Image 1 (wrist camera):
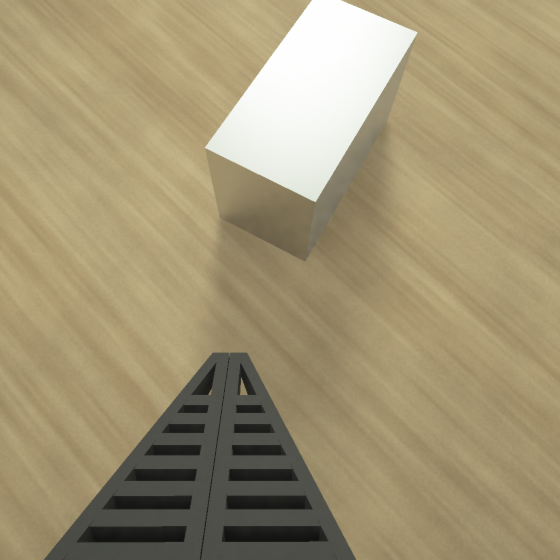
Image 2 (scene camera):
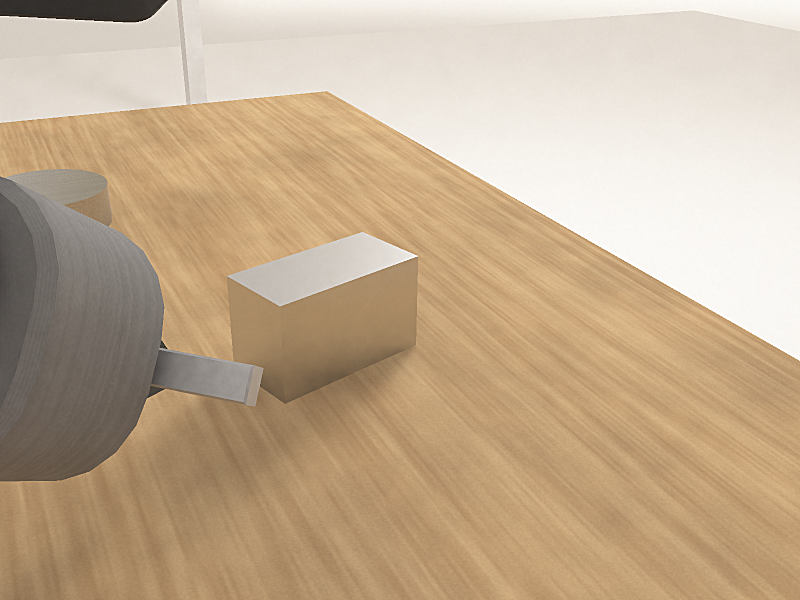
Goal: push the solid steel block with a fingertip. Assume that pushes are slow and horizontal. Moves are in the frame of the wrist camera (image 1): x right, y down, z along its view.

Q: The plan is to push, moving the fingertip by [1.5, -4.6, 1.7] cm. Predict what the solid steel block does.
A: It slides along with almost no turn.
